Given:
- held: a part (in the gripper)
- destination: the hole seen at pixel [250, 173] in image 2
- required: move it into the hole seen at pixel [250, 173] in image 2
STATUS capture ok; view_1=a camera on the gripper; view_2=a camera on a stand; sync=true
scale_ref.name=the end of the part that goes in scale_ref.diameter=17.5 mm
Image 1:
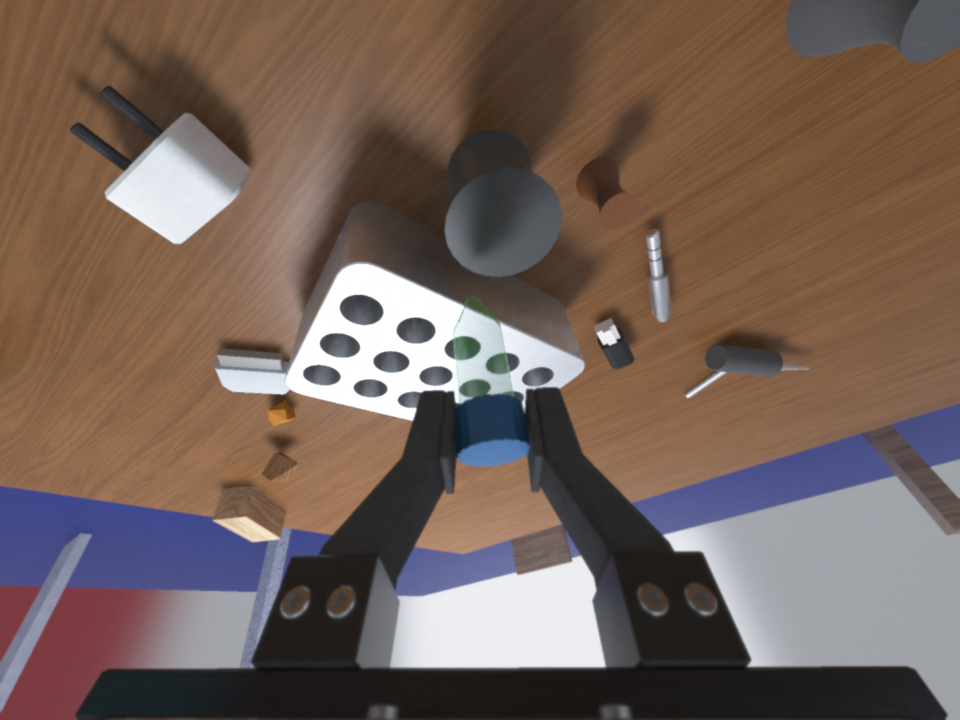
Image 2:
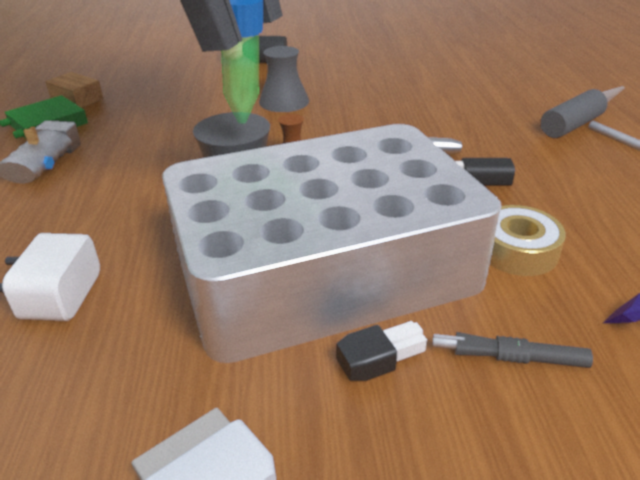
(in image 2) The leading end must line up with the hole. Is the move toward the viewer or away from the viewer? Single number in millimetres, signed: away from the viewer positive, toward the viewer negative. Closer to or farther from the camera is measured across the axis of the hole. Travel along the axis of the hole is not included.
-35.5
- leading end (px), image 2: [241, 121]
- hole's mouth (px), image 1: [416, 331]
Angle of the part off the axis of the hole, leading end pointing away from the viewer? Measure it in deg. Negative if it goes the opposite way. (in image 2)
3.4
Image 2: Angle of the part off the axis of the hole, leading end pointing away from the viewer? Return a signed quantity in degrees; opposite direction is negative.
3.4
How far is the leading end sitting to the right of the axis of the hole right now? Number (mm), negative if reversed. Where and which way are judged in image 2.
-1.8
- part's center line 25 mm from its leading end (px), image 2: [240, 74]
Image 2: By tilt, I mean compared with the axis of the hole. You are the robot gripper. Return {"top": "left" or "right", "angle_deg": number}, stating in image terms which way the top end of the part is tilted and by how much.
{"top": "right", "angle_deg": 3.9}
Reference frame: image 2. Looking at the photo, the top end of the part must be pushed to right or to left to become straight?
left
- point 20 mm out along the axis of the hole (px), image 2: [247, 134]
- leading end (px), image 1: [472, 299]
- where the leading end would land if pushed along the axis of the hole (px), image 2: [243, 139]
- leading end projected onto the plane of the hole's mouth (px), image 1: [470, 282]
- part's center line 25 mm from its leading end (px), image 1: [480, 352]
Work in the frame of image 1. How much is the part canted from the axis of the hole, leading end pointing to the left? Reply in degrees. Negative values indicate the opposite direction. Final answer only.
0.3
